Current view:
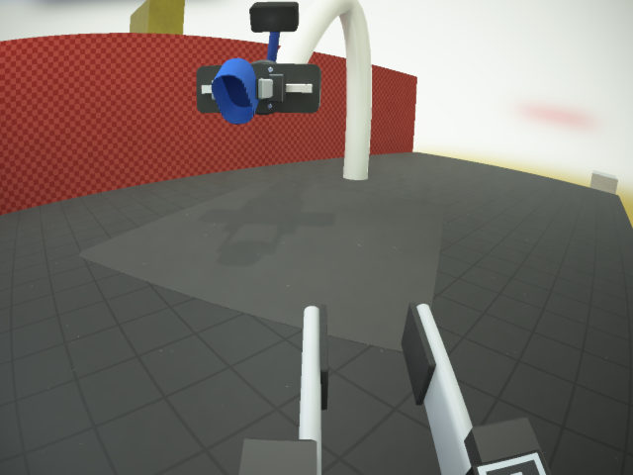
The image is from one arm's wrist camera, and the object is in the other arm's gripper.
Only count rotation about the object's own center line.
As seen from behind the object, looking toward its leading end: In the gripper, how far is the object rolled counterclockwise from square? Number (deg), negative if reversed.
-12
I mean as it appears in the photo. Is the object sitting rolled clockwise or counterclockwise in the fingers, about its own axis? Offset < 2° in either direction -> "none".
Counterclockwise
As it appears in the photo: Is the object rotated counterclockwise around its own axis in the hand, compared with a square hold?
Yes
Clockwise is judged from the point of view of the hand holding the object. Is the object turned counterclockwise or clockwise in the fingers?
Clockwise
